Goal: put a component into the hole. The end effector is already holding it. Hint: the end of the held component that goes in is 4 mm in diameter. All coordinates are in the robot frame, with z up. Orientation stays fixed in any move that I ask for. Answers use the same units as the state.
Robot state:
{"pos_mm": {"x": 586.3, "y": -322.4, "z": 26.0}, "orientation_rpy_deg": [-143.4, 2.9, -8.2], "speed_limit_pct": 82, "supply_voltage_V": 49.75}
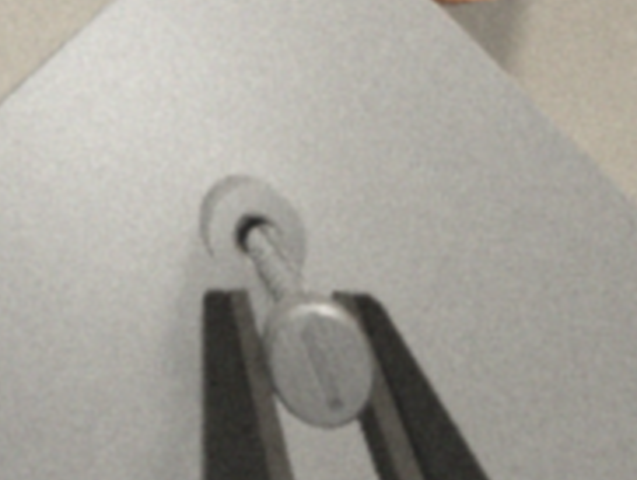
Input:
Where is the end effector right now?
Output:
{"x": 586.3, "y": -322.4, "z": 26.0}
